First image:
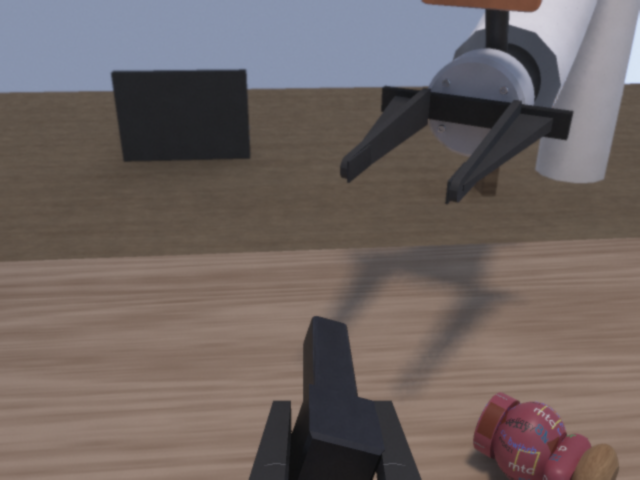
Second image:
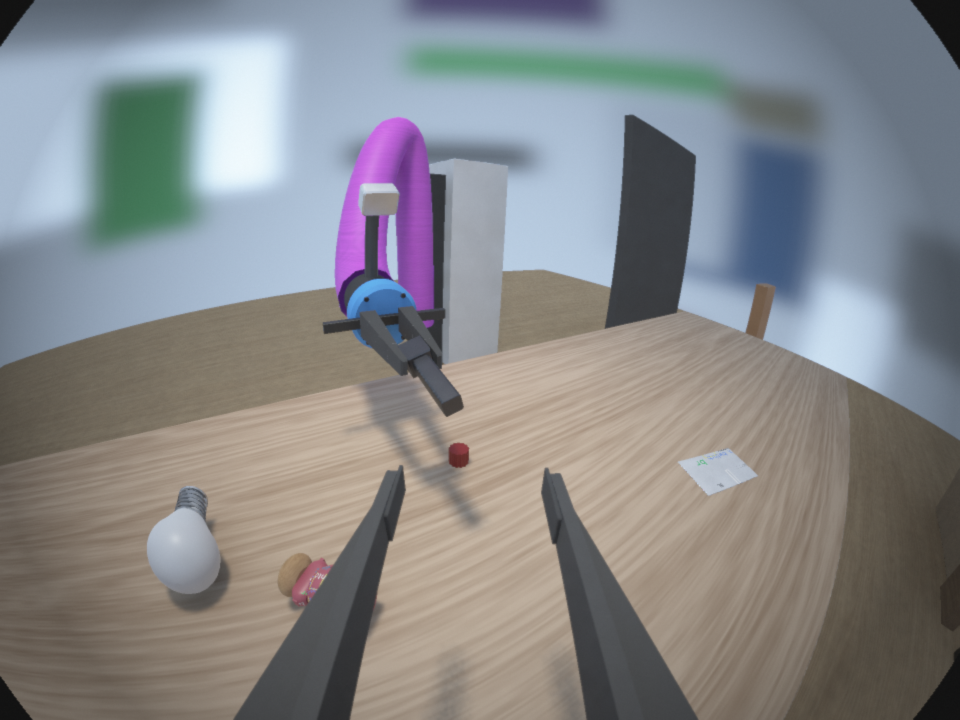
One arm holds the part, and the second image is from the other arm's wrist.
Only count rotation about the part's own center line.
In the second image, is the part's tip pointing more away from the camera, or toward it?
Toward
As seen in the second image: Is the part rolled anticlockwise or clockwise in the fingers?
Anticlockwise
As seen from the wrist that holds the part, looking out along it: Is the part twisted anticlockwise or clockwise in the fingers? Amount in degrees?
Clockwise, 17 degrees
